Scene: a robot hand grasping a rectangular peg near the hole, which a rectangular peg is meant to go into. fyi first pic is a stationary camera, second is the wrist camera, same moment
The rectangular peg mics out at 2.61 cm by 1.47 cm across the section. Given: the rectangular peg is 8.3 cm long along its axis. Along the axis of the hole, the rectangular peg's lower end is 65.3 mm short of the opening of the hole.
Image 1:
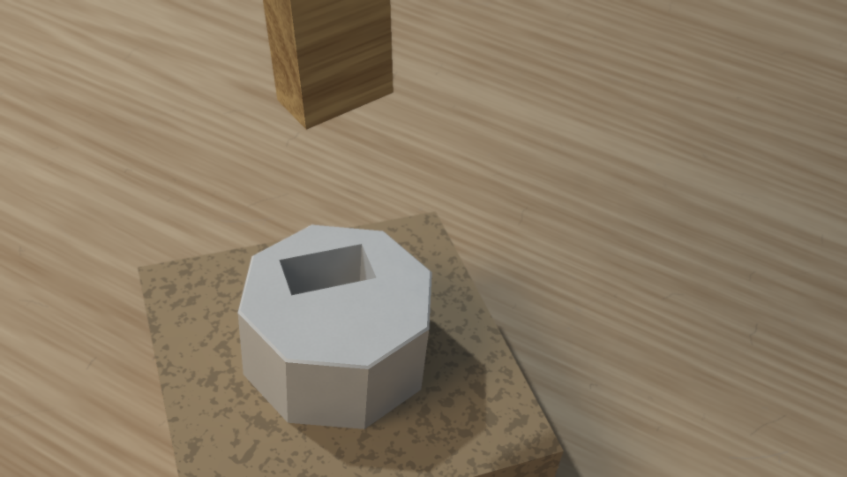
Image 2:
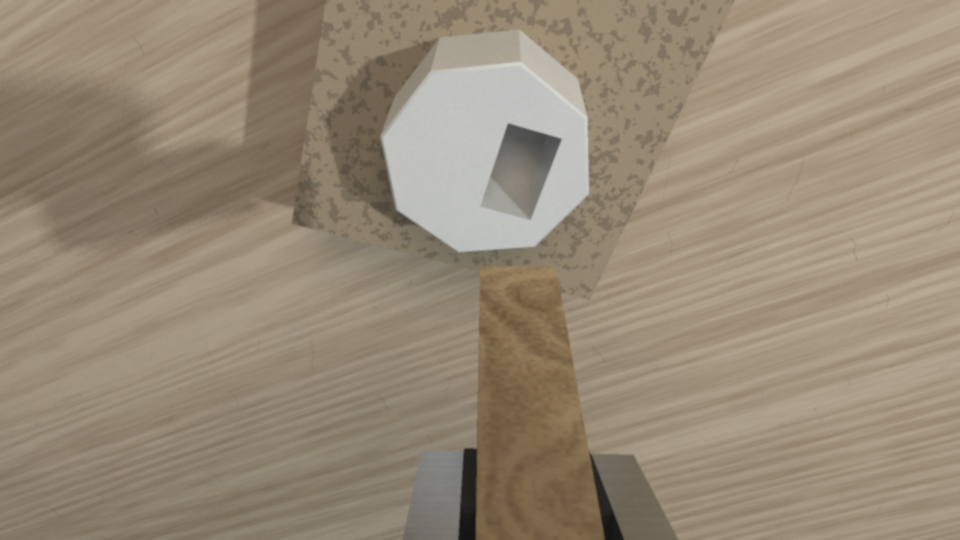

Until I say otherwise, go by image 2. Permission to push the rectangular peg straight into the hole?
Not yet. Tilt the rectangular peg's rear end 5° away from the camera, pivoting on its tip. Roll it 15° clockwise, as seen from its rear end. Shift the rectangular peg 1.9 mm right. Then slide it straight in.
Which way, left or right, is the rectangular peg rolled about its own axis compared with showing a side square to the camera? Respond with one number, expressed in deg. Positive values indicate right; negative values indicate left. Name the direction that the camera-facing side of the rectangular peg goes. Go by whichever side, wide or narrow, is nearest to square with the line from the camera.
6
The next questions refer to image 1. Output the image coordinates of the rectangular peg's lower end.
[335, 97]
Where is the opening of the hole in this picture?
[327, 268]
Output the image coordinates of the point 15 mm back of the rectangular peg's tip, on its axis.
[331, 48]
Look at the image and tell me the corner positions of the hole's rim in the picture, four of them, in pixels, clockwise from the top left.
[279, 259], [361, 243], [376, 277], [291, 295]
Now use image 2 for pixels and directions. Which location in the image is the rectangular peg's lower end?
[515, 321]
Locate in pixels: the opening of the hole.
[519, 173]
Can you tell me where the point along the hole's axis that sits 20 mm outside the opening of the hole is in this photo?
[520, 209]
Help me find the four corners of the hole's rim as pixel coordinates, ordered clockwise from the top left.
[507, 123], [562, 138], [530, 220], [480, 206]
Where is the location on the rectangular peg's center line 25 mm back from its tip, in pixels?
[520, 402]
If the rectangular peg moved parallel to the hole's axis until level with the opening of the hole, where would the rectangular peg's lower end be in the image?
[512, 175]
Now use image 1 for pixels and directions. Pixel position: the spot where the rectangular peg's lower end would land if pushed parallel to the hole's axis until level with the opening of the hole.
[332, 272]
